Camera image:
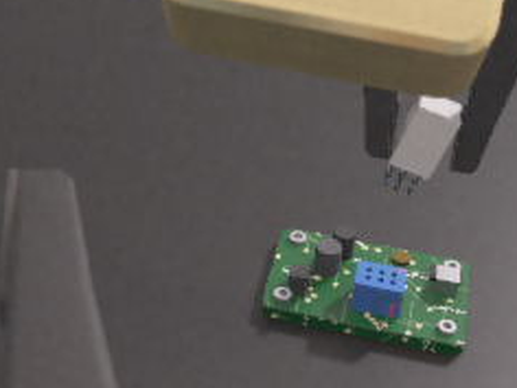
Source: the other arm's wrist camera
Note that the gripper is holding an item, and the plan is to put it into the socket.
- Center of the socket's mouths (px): (381, 276)
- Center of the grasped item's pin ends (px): (396, 185)
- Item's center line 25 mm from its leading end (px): (433, 119)
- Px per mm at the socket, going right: 3.6
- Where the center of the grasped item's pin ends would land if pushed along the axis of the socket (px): (381, 271)
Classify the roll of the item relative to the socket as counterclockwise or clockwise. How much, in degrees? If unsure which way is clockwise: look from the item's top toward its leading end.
Can't tell exactly from this view: somewhere between 10° clockwise and 18° counterclockwise. I'd look again from closer, or from another side.
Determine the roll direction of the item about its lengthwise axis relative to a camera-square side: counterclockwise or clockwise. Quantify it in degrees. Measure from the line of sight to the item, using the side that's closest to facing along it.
Hard to tell from this view: somewhere between 2° counterclockwise and 30° counterclockwise. I'd look again from closer, or from another side.
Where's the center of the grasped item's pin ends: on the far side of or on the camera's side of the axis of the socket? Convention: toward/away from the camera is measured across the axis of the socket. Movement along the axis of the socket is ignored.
Far side
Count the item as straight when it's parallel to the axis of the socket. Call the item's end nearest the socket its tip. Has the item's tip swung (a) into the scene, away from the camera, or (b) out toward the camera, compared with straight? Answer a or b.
a
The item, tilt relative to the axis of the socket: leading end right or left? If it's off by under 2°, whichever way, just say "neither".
Left
